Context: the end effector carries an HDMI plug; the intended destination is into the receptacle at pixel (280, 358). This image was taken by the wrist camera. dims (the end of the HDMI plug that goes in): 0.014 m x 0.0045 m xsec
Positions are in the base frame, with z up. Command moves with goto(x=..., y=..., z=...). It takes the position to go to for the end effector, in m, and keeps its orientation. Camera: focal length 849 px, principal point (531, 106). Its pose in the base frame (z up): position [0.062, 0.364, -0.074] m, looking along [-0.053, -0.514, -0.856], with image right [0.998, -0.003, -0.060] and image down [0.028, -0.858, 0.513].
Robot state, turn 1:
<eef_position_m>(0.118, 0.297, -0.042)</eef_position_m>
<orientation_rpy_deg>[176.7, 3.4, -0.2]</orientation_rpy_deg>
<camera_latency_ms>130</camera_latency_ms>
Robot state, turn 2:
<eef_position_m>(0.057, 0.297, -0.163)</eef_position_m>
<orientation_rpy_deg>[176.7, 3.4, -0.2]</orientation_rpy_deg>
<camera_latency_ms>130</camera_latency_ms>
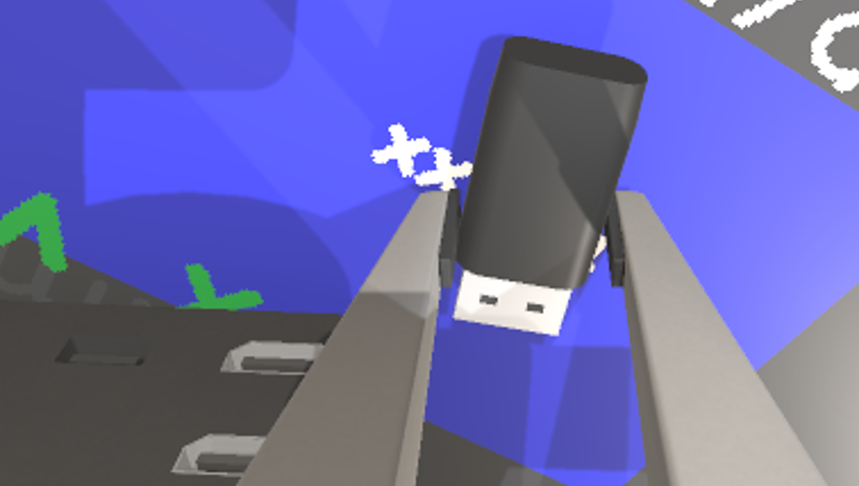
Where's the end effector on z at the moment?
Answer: -0.163
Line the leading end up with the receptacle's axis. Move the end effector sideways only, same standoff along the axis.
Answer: goto(x=0.025, y=0.297, z=-0.162)
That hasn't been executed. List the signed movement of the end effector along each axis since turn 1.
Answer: (-0.061, 0.000, -0.121)
